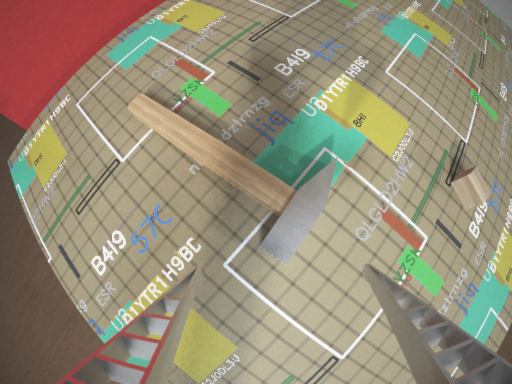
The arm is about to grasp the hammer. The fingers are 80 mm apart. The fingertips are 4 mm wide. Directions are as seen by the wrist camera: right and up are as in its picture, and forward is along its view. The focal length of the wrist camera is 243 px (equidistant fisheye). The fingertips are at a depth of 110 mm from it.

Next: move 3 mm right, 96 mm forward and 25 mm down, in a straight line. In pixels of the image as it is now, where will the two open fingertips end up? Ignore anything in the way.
(229, 262) and (319, 262)

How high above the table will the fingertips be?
-9 mm

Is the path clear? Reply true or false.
false

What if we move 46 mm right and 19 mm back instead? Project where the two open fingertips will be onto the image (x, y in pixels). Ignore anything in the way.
(304, 285) and (453, 266)

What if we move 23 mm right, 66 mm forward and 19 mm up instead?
(251, 218) and (355, 216)
